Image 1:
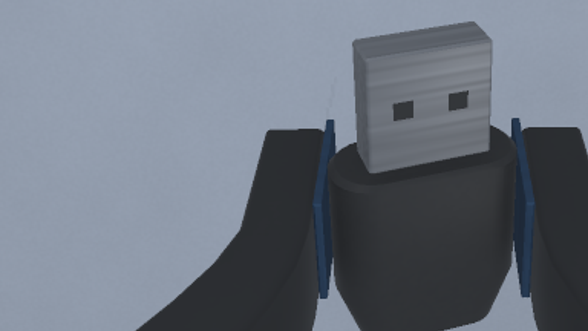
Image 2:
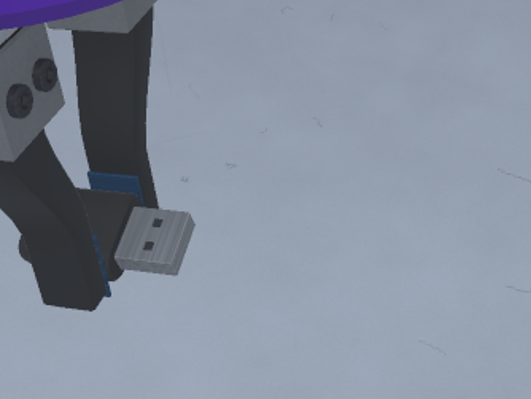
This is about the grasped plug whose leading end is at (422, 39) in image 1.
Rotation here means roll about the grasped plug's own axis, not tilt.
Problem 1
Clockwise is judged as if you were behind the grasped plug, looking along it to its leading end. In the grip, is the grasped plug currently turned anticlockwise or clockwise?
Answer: clockwise
